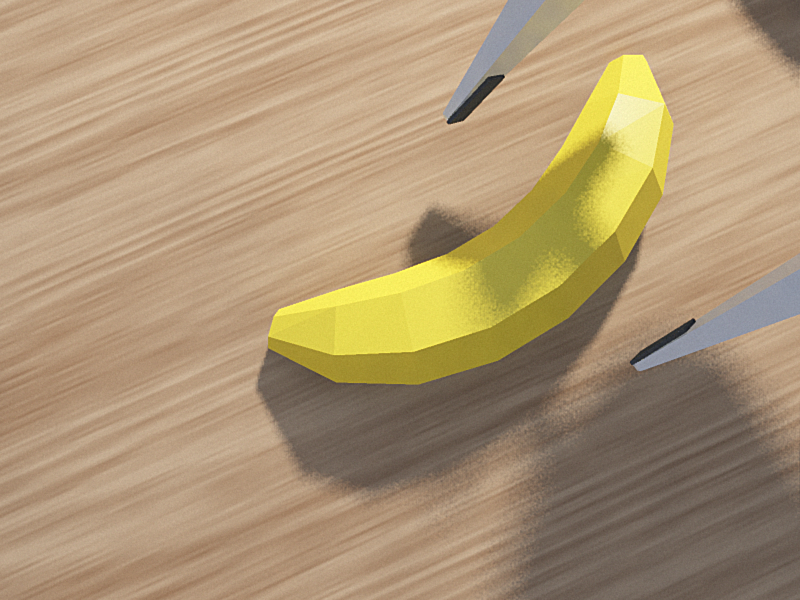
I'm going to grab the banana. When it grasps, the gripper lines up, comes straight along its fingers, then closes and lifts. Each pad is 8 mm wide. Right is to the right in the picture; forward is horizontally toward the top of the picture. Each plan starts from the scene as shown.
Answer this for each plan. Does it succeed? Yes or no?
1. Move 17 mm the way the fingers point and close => Yes
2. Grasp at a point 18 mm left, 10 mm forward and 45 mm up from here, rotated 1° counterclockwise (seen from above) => No
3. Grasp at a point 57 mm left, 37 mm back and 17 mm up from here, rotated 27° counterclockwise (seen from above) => No
